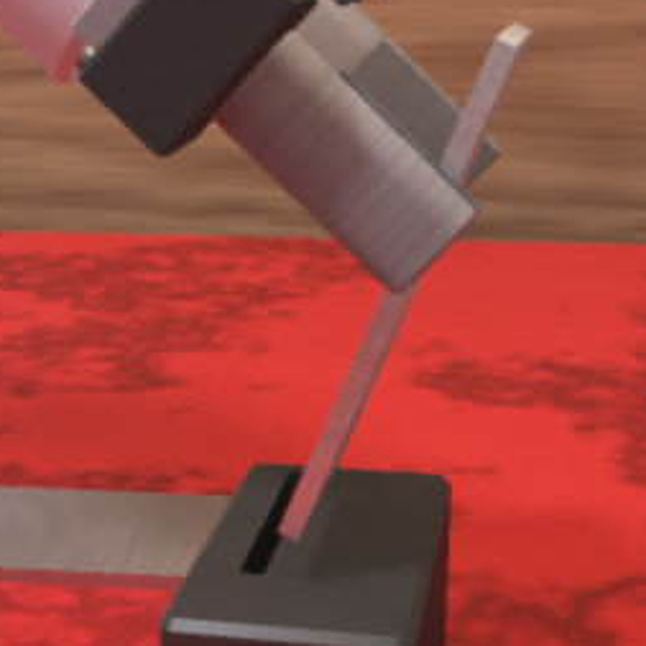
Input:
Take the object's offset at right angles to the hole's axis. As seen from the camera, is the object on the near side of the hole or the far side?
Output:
near
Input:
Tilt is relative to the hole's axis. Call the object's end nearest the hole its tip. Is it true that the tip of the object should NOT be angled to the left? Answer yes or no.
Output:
yes
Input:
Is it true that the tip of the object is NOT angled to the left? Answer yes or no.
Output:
no
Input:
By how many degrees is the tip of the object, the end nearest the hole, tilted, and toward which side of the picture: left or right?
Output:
22° to the left
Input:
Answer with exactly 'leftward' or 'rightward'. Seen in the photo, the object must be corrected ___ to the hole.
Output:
leftward
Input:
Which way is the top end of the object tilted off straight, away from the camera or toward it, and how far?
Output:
Toward the camera, 2 degrees
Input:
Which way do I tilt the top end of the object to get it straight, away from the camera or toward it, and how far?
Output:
Away from the camera, 2 degrees
